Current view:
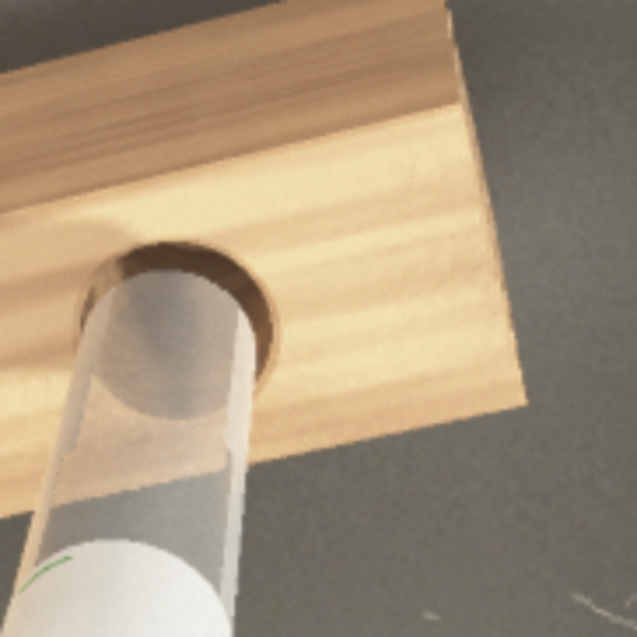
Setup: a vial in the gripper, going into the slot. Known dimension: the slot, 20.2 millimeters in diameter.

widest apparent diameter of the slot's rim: 193 px
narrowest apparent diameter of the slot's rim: 177 px
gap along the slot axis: 14 mm
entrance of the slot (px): [175, 335]
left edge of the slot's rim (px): [80, 319]
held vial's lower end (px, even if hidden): [168, 348]
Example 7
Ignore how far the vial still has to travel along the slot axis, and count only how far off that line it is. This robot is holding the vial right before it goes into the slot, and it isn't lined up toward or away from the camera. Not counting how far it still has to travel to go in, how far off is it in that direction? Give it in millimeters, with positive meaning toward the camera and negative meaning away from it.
+4 mm
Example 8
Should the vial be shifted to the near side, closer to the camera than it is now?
No
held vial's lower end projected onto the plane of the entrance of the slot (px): [177, 295]
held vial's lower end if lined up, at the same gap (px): [166, 390]
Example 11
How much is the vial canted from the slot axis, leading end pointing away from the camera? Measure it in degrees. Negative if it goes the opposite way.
0.5
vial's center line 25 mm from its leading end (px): [149, 458]
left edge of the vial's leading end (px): [91, 335]
